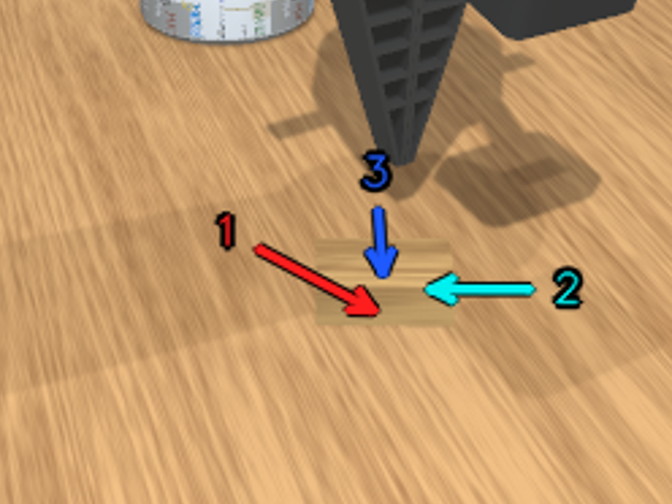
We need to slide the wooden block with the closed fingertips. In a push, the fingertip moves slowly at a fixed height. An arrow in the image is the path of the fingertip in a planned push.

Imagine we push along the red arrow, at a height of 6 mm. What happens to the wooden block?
It slides, and turns counterclockwise by about 30° (seen from above).
